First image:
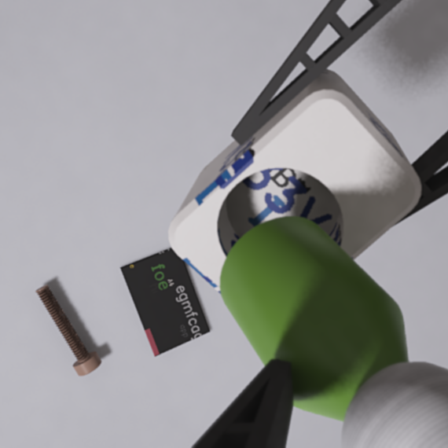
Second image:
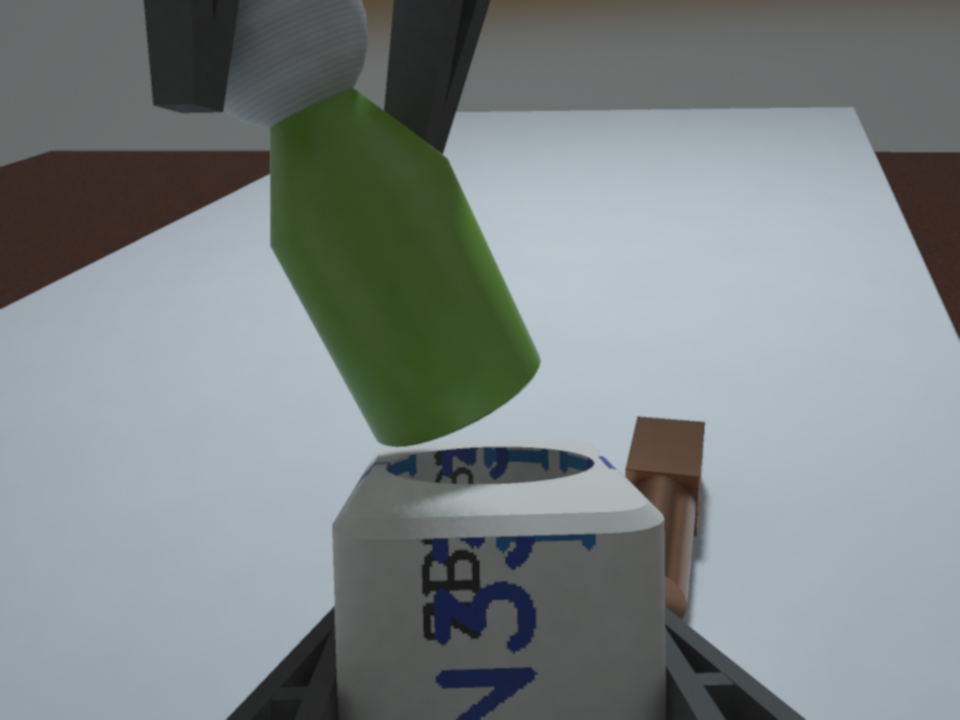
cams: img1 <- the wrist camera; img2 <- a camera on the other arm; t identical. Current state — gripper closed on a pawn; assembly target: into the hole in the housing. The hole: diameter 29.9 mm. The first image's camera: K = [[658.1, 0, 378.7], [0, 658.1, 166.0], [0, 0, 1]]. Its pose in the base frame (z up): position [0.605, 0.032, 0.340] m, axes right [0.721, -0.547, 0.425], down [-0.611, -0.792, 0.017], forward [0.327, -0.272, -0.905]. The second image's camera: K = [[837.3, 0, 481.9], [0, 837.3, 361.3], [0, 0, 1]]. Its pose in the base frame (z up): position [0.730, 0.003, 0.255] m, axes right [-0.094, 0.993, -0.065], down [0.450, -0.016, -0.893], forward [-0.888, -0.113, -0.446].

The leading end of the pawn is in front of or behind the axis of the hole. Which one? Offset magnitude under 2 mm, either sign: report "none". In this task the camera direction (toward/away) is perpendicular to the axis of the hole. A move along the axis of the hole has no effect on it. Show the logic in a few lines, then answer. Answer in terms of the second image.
The second image: leading end at (458, 398), hole at (490, 463)
The first image: leading end at (276, 269), hole at (281, 228)
Let g be the gap along the axis, d the offset away from the second image's camera, and s the offset to the right in the second image
s ≈ -4.4 mm
In the second image it looks 9.7 mm out along the axis: 0.98 g + 0.18 d = 9.7
In the first image it looks 0.0 mm across the axis (right is positive): -0.66 d - 0.75 s = 0.0
Solving: g = 9.0 mm, d = 5.0 mm
Answer: behind
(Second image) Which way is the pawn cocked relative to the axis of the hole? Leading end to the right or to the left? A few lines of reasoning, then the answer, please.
Leading end at (458, 398)
50 mm back along its center line: (295, 75)
If it were straight, that would be at (449, 54)
The difference has a component of 146.3 px to the left
At about 7.23 px/mm, that's 146.3 / 7.23 = 20.2 mm
Its back end leans asin(20.2 / 50) = 24° that way, so its leading end points to the right
Answer: right
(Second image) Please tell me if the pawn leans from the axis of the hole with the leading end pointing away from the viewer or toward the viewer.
away
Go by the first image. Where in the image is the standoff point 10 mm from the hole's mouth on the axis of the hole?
(279, 243)
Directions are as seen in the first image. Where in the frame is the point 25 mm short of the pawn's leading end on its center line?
(327, 331)
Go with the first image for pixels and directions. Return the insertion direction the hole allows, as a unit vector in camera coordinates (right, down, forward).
[-0.11, -0.26, 0.96]
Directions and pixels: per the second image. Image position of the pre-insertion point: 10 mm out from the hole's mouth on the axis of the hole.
(488, 393)
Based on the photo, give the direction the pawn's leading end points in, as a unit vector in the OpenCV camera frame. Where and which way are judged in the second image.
[0.42, 0.86, 0.28]
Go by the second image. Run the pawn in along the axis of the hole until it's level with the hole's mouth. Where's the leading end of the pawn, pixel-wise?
(459, 458)
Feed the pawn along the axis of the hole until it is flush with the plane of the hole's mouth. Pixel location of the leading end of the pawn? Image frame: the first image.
(278, 253)
